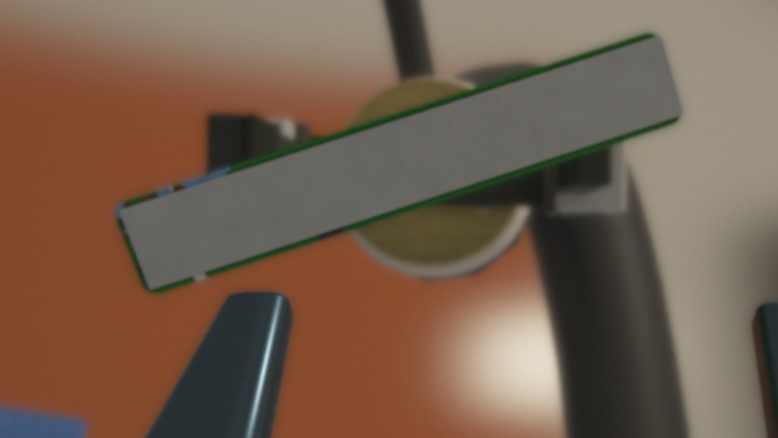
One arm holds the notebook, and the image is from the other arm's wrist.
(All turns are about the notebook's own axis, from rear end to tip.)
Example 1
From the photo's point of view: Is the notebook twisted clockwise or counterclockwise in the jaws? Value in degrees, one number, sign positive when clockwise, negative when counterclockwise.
-19
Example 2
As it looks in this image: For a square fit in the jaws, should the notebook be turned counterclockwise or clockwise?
Clockwise
